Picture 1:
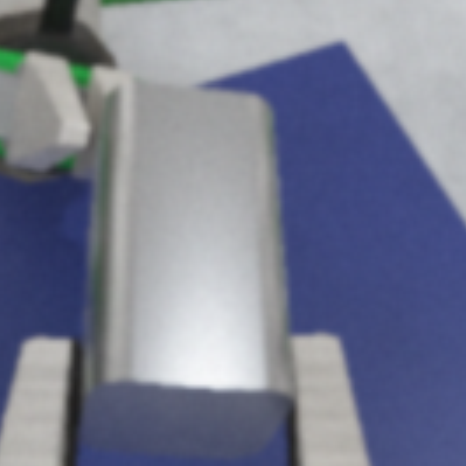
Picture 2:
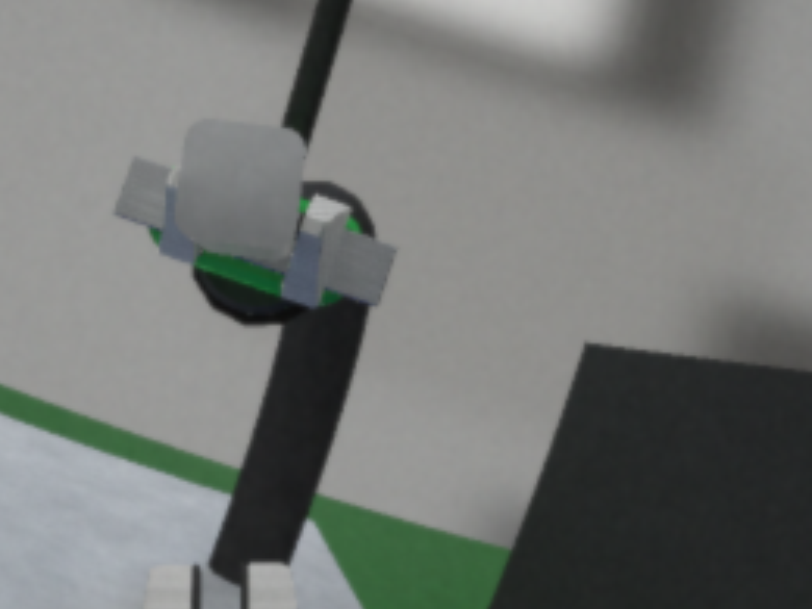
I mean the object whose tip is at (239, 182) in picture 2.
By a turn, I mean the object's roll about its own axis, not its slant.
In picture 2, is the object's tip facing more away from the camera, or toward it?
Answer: Toward
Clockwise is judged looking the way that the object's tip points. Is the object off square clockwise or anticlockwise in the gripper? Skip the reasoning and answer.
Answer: Clockwise
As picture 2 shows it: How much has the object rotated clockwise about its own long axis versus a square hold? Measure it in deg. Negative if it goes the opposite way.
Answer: -12
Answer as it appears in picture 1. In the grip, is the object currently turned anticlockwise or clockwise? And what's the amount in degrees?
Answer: Clockwise, 12 deg
